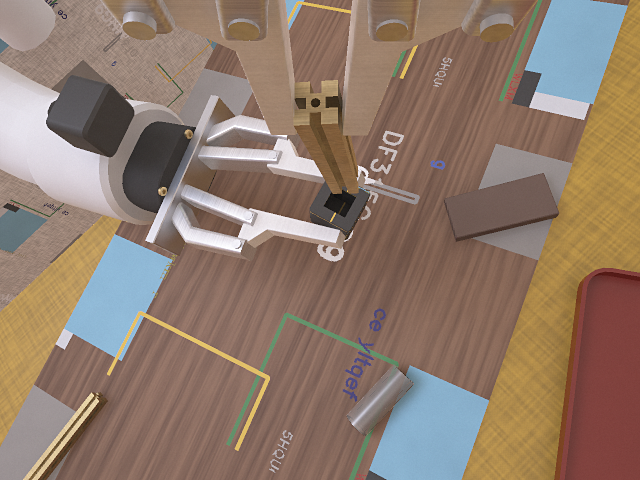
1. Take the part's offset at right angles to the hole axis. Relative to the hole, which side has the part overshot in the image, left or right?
Right

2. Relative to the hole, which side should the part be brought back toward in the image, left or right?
Left

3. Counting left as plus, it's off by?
-1.1 mm

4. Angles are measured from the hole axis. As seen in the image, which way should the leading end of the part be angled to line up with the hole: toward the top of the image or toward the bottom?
bottom

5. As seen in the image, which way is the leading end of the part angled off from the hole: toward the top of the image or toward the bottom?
top

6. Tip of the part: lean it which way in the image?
Left

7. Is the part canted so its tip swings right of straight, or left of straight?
Right

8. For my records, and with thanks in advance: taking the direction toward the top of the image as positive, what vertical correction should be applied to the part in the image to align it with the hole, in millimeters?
-1.8 mm

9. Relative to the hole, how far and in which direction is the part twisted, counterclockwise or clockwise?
It's twisted 28.5° counterclockwise.
